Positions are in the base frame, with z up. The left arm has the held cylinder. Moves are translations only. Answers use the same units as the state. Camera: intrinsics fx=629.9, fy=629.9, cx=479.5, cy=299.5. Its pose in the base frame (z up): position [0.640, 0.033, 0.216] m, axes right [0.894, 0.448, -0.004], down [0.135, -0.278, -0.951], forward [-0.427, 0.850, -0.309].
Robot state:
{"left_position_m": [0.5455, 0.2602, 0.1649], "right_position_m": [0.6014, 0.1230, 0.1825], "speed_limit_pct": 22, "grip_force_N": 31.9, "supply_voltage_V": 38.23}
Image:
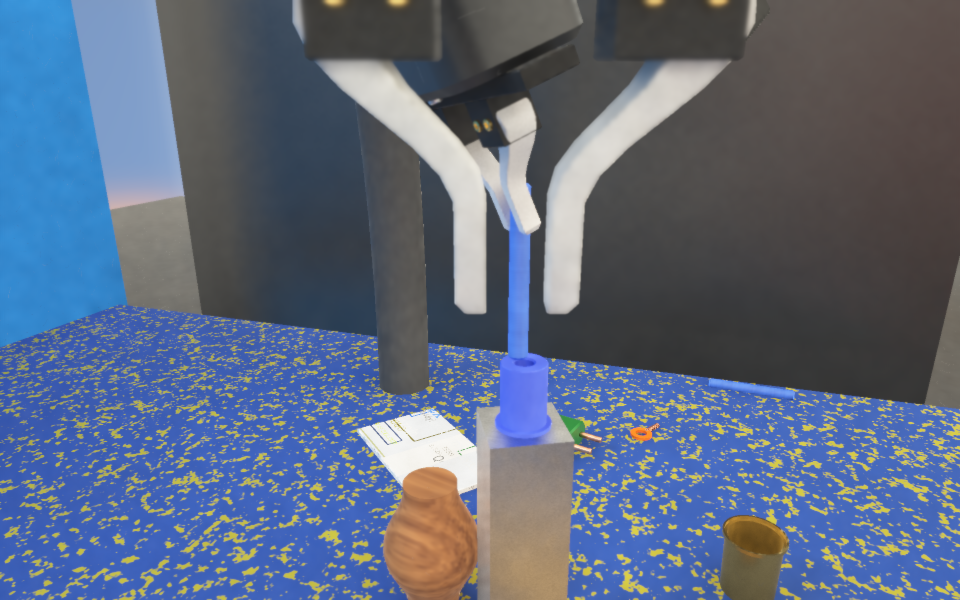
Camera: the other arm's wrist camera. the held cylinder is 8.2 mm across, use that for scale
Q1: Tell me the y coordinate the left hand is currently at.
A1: 0.2602
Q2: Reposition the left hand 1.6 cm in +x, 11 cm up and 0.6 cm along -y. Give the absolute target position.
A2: [0.5615, 0.2542, 0.2749]
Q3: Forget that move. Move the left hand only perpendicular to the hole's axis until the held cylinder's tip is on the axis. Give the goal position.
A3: [0.5474, 0.2627, 0.1649]
